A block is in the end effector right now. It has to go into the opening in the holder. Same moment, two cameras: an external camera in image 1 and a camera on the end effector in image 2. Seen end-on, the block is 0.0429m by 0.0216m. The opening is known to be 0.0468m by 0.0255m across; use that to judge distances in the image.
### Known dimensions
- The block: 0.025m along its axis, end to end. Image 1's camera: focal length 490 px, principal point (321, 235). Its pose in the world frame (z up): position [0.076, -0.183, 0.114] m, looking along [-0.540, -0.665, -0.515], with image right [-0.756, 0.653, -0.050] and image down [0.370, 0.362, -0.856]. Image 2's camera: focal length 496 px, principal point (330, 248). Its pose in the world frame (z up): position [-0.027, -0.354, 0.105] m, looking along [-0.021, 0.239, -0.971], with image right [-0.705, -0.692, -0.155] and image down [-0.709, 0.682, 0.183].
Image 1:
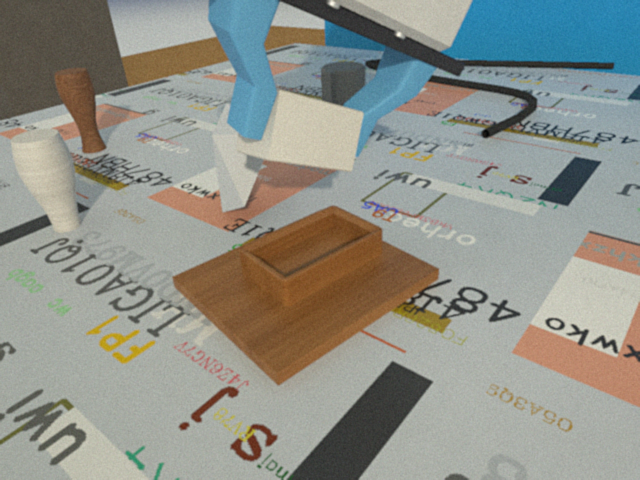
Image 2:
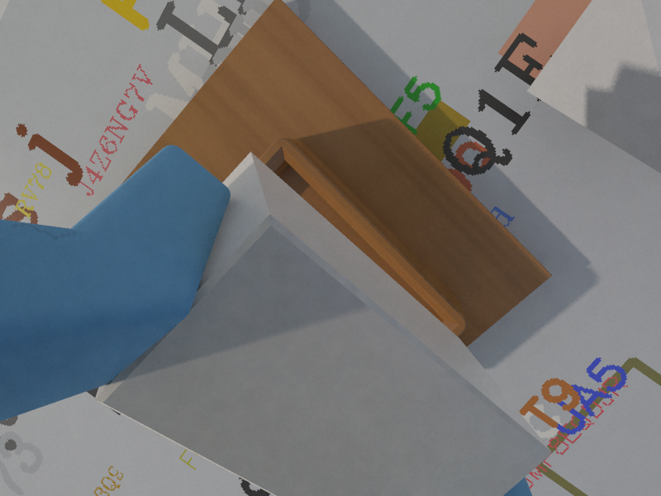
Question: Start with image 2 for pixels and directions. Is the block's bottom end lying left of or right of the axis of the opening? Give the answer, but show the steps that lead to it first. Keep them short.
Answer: Leading end at (313, 309), opening at (320, 284)
Gap along the axis ≈ 32.5 mm
Pushed straight in, it lands at (343, 261)
Its miss has a component of 22.6 px right
Scale that way ≈ 4.78 px/mm
Offset = 22.6 / 4.78 = 4.7 mm
Final answer: right

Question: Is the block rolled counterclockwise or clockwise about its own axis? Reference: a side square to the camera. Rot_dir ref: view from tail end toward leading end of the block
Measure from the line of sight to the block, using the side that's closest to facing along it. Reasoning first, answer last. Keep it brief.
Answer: Across its leading end, its midline runs from (264, 358) to (364, 258)
Square to the camera, that would run from (245, 334) to (381, 284)
So it's rolled about 28° counterclockwise
Final answer: counterclockwise

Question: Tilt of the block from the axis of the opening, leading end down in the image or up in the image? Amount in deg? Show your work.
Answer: Leading end at (313, 309)
20 mm back along its center line: (347, 402)
If it were straight, that would be at (277, 368)
The difference has a component of 36.8 px down in the image
At about 8.95 px/mm, that's 36.8 / 8.95 = 4.1 mm
Its tail end leans asin(4.1 / 20) = 12° that way, so its leading end points up in the image
Final answer: up, 12 degrees

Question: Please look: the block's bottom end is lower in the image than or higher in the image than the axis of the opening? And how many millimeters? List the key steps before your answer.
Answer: Leading end at (313, 309), opening at (320, 284)
Gap along the axis ≈ 32.5 mm
Pushed straight in, it lands at (343, 261)
Its miss has a component of 23.7 px up in the image
Scale that way ≈ 4.7 px/mm
Offset = 23.7 / 4.7 = 5.0 mm
Final answer: higher, 5.0 mm

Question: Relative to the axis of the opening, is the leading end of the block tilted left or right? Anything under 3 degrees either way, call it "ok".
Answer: left

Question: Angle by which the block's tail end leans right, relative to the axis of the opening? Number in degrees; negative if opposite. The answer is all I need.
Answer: 21

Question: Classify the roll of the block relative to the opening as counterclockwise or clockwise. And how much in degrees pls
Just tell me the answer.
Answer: 0 degrees

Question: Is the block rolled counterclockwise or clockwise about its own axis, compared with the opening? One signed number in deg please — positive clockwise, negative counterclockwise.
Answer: 0

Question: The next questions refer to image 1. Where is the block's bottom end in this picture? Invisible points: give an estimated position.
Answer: (295, 162)

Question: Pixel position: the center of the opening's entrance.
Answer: (311, 238)

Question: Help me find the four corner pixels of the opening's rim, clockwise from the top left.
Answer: (249, 247), (332, 209), (372, 228), (286, 273)

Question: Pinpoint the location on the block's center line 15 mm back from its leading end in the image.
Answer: (302, 124)

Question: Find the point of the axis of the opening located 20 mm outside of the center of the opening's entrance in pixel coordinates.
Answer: (309, 195)

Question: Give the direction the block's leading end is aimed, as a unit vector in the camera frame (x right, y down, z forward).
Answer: [-0.19, 0.96, 0.19]

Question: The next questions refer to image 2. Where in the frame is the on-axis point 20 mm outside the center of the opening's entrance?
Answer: (300, 314)

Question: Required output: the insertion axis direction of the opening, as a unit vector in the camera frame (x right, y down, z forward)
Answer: [0.16, -0.18, 0.97]

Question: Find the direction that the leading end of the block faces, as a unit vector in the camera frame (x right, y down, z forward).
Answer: [-0.21, -0.38, 0.90]

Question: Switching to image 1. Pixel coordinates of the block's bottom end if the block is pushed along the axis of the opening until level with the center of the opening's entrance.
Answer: (301, 232)

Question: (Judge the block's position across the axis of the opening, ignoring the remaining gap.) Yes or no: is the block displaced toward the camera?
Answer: No

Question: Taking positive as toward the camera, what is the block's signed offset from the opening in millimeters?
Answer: -5.4 mm

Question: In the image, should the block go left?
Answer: No

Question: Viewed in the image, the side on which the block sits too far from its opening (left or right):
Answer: Left
